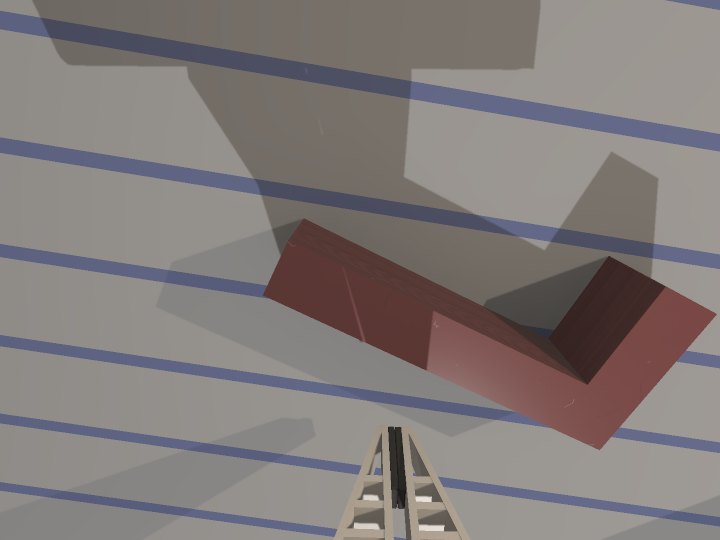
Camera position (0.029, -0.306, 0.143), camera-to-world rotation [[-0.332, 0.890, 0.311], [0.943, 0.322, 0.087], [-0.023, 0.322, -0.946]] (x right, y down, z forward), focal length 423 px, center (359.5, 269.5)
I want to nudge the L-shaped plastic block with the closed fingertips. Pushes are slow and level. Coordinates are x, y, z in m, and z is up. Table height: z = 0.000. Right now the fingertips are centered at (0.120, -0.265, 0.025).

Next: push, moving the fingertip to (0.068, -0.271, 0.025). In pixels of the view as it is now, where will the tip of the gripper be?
(436, 298)

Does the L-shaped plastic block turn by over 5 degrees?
Yes.
